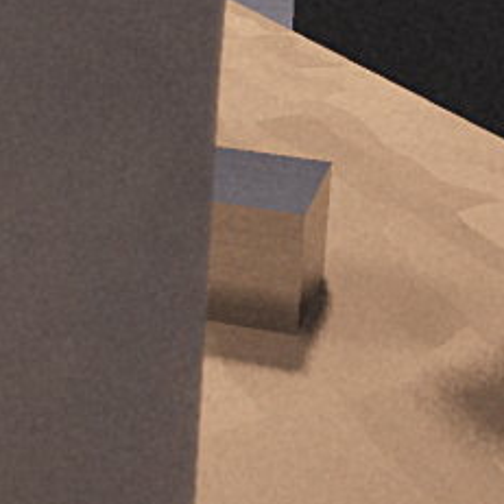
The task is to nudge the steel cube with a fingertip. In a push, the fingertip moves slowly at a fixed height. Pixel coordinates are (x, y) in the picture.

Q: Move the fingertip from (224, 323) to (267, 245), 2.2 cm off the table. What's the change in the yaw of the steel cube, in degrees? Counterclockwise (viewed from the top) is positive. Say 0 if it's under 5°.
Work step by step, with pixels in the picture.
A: In the picture, it goes mostly up.
The center of mass is at (252, 236). Projected to the push's height, it's at (251, 244).
The push's line passes right of the center of mass.
Pushing up, right of the center of mass, turns it counterclockwise.
Answer: 40
